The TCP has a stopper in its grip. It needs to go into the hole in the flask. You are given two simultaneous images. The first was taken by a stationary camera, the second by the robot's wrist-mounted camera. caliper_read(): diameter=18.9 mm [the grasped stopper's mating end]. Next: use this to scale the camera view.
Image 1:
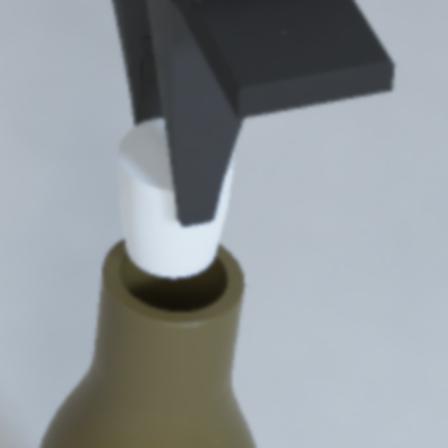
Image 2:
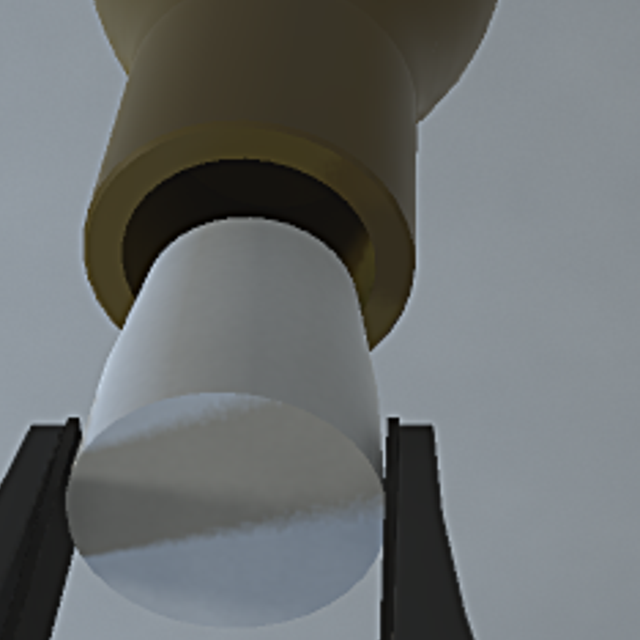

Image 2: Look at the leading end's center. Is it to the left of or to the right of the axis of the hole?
Right
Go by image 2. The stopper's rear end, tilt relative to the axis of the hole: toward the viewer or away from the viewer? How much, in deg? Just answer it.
Toward, 2°
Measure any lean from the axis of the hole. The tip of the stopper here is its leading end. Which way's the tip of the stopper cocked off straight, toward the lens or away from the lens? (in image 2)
Away
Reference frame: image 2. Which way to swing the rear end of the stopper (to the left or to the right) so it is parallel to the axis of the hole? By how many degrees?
Left, 1°
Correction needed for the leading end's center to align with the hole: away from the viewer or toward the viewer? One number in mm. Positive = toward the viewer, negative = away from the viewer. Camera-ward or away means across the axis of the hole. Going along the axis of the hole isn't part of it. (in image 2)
-1.0
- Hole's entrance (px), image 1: (173, 274)
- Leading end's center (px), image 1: (170, 246)
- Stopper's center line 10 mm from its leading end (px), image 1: (173, 205)
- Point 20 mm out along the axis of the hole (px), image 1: (183, 193)
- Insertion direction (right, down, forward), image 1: [0.03, 0.79, 0.61]
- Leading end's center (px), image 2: (251, 307)
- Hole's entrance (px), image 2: (249, 265)
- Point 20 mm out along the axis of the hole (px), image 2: (222, 443)
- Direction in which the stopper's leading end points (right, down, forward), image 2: [-0.02, -0.57, 0.82]
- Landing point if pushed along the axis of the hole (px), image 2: (258, 256)
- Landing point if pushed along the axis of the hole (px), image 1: (167, 272)
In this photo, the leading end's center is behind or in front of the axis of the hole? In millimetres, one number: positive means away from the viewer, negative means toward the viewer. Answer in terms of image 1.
0.4
